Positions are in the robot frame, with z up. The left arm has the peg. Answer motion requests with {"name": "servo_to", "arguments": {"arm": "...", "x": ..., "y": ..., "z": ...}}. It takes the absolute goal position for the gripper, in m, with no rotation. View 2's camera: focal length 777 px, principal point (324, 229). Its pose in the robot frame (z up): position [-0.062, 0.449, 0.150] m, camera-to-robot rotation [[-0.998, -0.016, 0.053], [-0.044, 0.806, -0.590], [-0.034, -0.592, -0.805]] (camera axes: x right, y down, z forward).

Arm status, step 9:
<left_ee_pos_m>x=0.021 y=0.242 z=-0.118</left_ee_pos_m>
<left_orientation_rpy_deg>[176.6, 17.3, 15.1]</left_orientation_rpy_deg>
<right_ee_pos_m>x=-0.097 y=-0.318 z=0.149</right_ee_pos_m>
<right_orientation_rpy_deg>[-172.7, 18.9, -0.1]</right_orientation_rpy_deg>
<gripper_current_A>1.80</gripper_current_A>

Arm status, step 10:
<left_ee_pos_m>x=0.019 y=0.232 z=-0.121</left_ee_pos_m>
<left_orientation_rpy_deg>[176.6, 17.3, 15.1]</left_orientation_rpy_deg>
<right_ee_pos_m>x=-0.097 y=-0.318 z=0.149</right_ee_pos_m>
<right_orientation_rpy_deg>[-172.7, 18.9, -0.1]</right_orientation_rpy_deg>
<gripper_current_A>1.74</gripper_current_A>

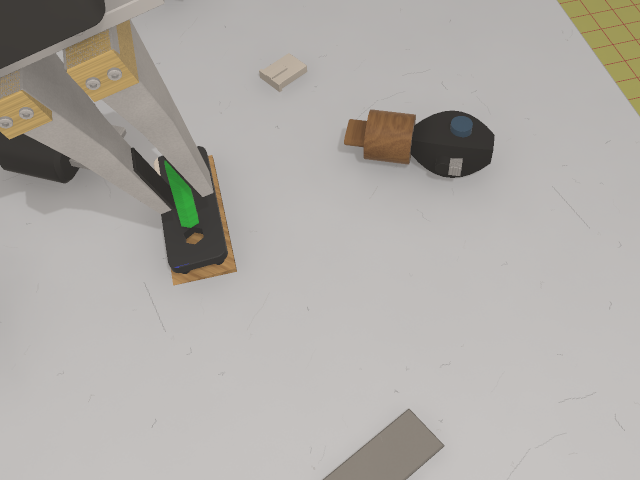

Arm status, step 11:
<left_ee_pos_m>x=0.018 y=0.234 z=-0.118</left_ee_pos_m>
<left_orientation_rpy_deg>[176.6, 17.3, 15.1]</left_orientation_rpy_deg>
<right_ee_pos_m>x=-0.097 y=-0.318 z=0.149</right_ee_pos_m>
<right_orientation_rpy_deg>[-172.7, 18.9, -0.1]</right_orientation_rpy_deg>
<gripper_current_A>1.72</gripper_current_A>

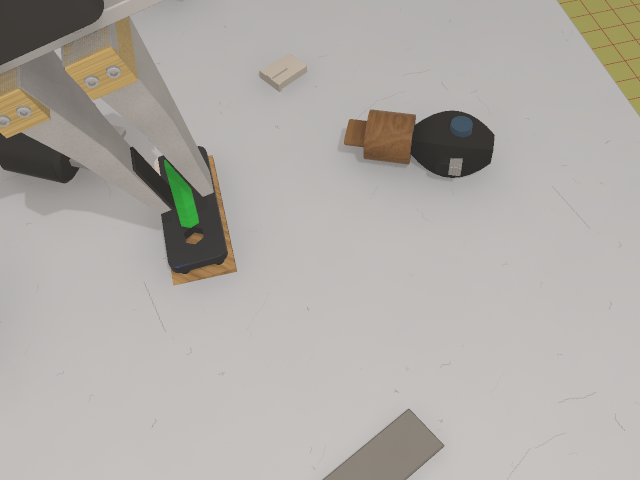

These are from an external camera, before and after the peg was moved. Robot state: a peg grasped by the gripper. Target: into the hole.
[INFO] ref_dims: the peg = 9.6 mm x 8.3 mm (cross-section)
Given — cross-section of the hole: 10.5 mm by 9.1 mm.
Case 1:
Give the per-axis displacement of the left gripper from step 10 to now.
x=-0.001 y=0.002 z=0.003

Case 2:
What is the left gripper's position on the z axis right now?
-0.118

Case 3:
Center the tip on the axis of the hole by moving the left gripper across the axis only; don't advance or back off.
{"name": "servo_to", "arguments": {"arm": "left", "x": 0.017, "y": 0.238, "z": -0.118}}
